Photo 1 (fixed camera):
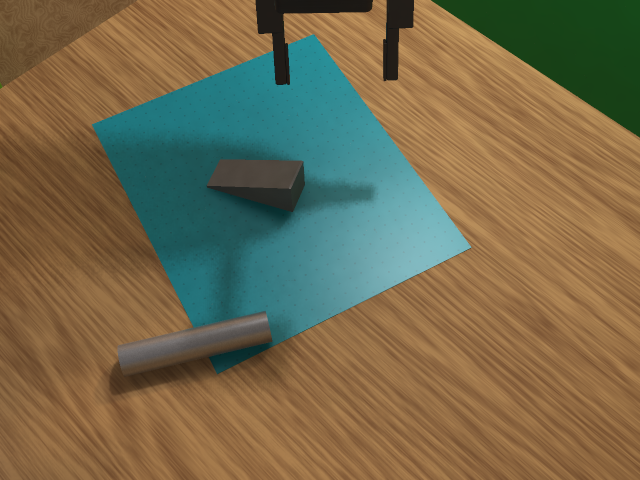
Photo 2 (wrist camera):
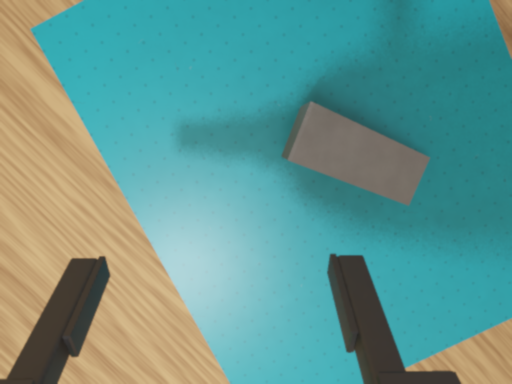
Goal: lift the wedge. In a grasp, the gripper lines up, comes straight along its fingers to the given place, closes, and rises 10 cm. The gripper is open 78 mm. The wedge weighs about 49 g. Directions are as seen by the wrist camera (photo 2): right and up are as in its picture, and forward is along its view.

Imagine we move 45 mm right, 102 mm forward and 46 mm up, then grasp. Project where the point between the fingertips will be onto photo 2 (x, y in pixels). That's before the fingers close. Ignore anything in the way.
(307, 159)

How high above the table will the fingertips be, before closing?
-3 mm

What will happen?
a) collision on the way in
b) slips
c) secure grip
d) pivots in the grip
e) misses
a

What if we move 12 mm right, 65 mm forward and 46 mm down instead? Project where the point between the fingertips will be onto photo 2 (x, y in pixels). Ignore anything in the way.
(254, 328)

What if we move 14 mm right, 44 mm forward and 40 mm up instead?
(257, 162)

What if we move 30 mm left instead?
(134, 264)

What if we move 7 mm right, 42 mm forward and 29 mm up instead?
(243, 185)

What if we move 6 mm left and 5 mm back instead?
(199, 266)

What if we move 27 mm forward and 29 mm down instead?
(225, 319)

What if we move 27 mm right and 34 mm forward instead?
(286, 249)

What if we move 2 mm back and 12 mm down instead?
(218, 299)
